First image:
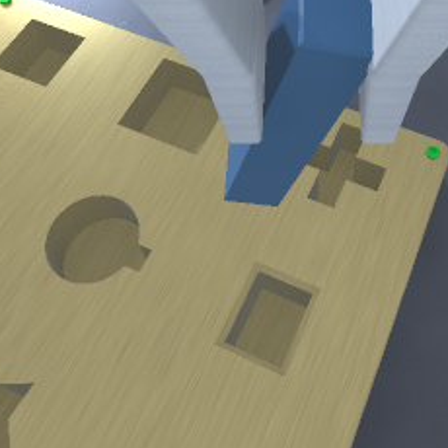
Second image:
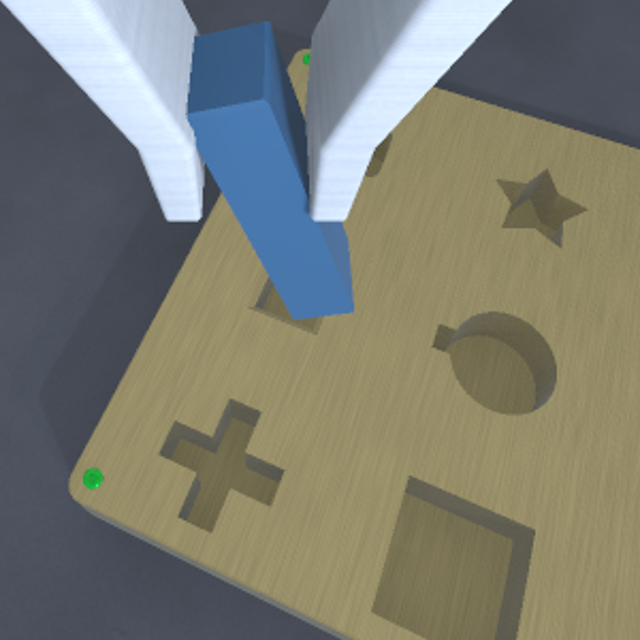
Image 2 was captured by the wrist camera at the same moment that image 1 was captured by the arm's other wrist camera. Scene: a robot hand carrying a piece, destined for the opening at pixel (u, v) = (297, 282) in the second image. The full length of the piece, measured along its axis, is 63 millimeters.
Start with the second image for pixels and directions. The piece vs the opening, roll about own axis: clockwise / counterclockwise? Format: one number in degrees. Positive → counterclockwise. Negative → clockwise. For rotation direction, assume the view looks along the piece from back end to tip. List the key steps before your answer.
Across its tip, its midline runs from (296, 283) to (348, 276)
Matched to the opening, that would run from (298, 274) to (347, 286)
So it's rolled about 23° counterclockwise
So: 23
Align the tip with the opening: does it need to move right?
No
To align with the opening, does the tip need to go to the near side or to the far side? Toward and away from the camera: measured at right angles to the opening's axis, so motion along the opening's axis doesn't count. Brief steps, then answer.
The second image: tip at (322, 280), opening at (297, 282)
The first image: tip at (252, 170), opening at (269, 315)
Let g be the gap along the axis, d the offset away from the second image's camera, and s the offset to the right in the second image
s ≈ 5.6 mm
In the second image it looks 0.9 mm out along the axis: 0.43 g + 0.9 d - 0.03 s = 0.9
In the first image it looks 31.6 mm out along the axis: 0.28 g - 0.89 d + 0.36 s = 31.6
Solving: g = 43.4 mm, d = -19.6 mm
So: Far side
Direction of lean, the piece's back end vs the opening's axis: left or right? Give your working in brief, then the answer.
Tip at (322, 280)
50 mm back along its center line: (252, 125)
If it were straight, that would be at (347, 133)
The difference has a component of 95.5 px left
At about 6.67 px/mm, that's 95.5 / 6.67 = 14.3 mm
Its back end leans asin(14.3 / 50) = 17° that way, so its tip points right
So: Left
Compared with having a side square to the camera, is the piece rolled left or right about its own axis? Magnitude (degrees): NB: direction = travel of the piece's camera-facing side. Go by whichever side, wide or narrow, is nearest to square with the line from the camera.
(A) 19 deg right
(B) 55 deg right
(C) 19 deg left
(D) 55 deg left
C
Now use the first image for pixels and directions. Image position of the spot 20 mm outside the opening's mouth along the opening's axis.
(264, 291)
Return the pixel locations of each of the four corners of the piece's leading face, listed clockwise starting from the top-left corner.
(231, 137), (277, 144), (274, 204), (226, 199)
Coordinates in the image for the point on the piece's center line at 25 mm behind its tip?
(278, 121)
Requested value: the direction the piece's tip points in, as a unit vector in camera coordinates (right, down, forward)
[-0.28, 0.51, 0.81]
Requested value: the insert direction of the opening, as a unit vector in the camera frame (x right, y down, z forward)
[0.00, 0.58, 0.81]
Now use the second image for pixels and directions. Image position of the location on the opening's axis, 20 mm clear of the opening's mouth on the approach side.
(301, 247)
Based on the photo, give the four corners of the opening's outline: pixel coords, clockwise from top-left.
(283, 240), (339, 260), (312, 327), (254, 303)
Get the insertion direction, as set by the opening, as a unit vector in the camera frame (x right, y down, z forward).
[0.00, 0.58, 0.81]
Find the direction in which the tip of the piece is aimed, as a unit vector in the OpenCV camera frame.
[0.28, 0.61, 0.74]
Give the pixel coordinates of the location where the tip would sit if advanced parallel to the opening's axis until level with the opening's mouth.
(309, 355)
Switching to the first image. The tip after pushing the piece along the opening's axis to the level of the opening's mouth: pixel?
(263, 243)
